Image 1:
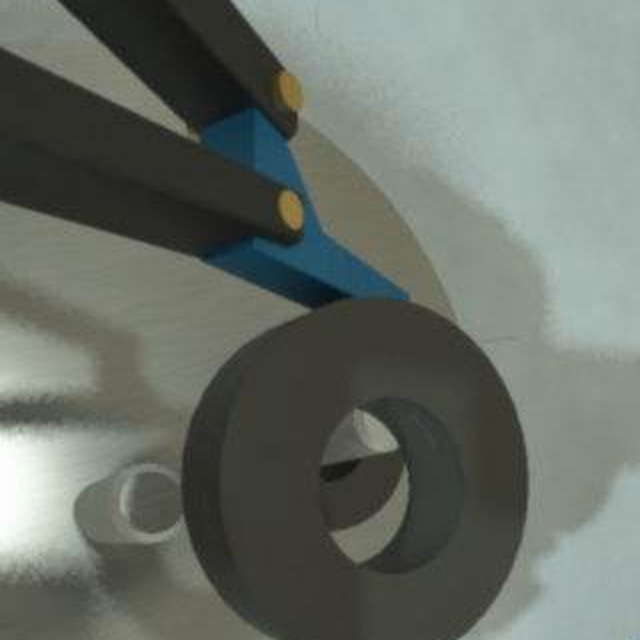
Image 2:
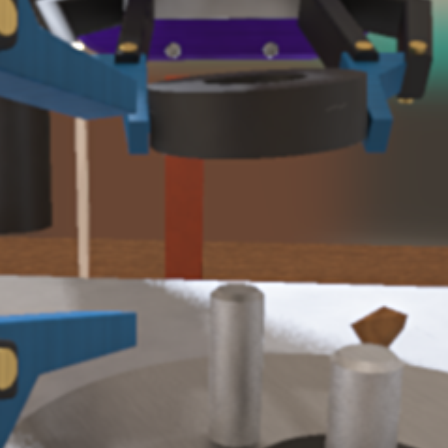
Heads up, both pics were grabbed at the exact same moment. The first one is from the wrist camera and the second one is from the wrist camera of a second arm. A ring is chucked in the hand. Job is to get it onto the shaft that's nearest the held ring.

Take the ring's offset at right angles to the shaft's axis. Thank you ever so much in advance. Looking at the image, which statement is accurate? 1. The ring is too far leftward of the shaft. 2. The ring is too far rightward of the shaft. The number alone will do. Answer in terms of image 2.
2
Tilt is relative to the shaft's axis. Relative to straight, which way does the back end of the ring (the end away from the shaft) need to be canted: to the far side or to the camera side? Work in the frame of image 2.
Far side
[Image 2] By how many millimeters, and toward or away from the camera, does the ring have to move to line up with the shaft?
20 mm away from the camera.
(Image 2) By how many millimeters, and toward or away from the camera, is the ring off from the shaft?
20 mm toward the camera.
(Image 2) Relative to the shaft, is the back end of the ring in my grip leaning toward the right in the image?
No
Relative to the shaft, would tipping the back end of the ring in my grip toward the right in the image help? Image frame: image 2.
Yes
